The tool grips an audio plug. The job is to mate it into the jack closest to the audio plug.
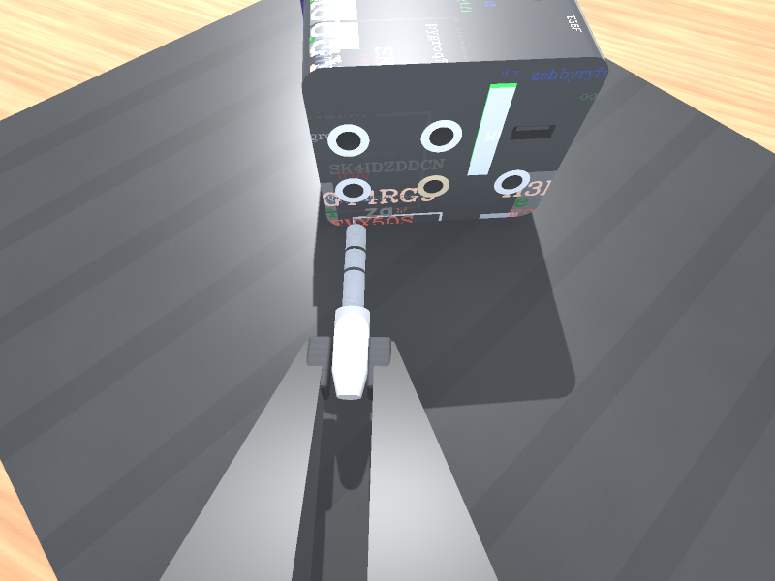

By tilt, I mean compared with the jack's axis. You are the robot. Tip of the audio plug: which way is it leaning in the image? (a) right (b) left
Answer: a

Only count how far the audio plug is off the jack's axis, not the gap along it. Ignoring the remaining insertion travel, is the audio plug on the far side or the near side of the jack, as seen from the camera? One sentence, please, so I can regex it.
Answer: It is on the far side.

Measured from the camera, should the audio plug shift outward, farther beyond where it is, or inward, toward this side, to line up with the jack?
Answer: Inward

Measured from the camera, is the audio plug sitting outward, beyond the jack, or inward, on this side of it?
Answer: Outward
